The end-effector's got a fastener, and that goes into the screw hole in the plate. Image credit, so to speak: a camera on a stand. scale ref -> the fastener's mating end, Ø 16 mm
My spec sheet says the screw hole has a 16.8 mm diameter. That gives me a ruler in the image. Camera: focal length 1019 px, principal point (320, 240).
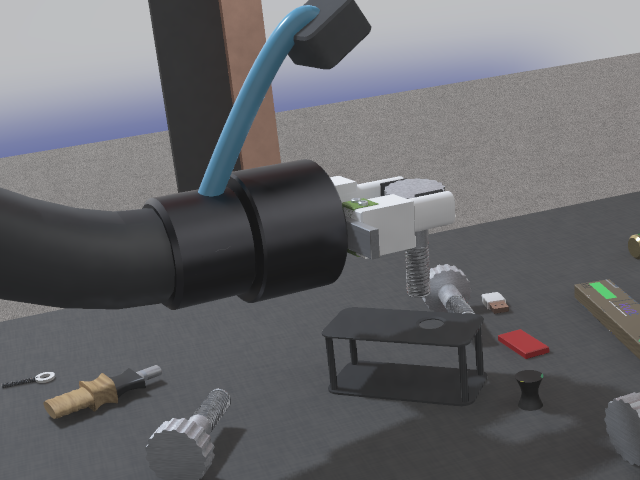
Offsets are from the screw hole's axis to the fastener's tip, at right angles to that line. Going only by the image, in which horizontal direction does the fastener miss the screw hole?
Leftward
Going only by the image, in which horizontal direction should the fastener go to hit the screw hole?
Rightward
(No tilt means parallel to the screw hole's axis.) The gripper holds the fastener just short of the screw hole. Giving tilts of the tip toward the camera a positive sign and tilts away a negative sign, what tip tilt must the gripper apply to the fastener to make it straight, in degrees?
+4°
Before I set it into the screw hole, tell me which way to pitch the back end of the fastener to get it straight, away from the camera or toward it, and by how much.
Away from the camera by 4°
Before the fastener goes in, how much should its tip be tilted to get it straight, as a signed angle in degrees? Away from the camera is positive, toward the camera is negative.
-4°
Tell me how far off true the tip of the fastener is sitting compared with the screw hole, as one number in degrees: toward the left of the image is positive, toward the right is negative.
2°
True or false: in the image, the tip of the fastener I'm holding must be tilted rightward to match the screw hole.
True
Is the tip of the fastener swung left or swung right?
It's swung left.
